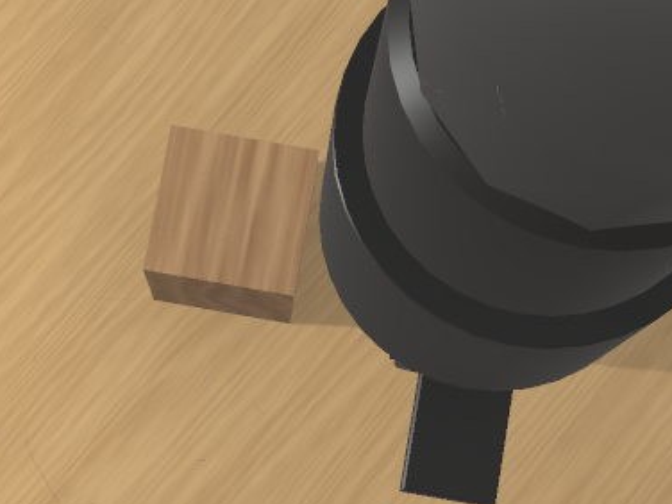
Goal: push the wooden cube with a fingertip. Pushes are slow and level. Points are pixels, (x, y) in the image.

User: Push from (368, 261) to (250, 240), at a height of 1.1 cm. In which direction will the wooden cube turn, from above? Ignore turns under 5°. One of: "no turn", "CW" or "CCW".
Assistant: no turn
